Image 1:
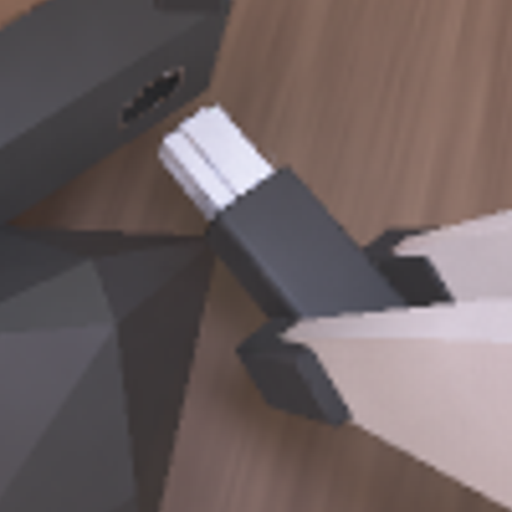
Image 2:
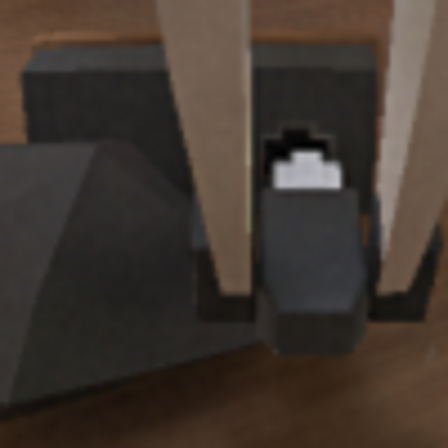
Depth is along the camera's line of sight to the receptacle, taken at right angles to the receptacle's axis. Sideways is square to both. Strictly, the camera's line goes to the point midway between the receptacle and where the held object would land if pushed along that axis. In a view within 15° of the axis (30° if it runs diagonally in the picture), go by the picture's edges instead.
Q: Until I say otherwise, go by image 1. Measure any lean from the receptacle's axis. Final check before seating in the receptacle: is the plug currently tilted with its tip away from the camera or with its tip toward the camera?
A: It is tilted with its tip 3° toward the camera.
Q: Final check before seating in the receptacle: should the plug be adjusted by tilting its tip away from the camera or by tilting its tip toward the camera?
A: It should be adjusted by tilting its tip 3° away from the camera.
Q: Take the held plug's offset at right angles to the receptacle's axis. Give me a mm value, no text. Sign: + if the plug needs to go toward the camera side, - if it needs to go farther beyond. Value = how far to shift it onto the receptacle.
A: 1.9
